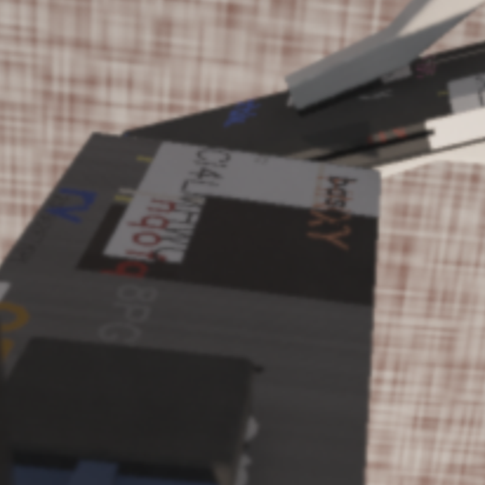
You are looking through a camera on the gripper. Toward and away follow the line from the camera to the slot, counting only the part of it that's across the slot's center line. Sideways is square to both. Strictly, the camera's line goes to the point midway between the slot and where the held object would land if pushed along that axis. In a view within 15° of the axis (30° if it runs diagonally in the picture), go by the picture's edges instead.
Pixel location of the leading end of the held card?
(239, 152)

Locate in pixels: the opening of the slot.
(296, 164)

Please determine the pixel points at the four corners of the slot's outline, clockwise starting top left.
(167, 192), (427, 129), (429, 136), (169, 198)

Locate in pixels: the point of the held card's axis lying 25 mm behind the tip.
(215, 217)

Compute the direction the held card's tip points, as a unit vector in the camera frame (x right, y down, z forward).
[0.00, -0.48, 0.88]

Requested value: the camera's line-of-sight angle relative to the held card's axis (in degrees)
27

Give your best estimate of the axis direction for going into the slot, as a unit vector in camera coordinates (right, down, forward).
[0.00, -0.41, 0.91]

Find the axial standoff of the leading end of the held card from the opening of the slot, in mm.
4

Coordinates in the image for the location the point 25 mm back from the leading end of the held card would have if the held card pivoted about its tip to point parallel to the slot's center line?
(215, 206)

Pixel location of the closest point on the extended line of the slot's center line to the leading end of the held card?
(294, 171)

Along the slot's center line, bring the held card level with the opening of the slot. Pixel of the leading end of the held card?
(242, 146)

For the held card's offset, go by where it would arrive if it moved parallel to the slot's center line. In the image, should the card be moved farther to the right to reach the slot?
Yes

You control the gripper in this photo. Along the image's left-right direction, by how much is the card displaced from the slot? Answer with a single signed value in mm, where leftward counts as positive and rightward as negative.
+11 mm

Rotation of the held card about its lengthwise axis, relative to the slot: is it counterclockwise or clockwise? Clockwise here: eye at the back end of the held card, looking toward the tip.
Clockwise

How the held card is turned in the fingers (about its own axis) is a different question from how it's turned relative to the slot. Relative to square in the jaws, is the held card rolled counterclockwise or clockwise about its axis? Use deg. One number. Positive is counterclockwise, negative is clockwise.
-1

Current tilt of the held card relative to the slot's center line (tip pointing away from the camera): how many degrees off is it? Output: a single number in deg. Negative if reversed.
-4

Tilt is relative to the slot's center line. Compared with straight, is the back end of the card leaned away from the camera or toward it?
Away from the camera

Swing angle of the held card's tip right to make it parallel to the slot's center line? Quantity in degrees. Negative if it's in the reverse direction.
2

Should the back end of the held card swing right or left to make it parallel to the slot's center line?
Left
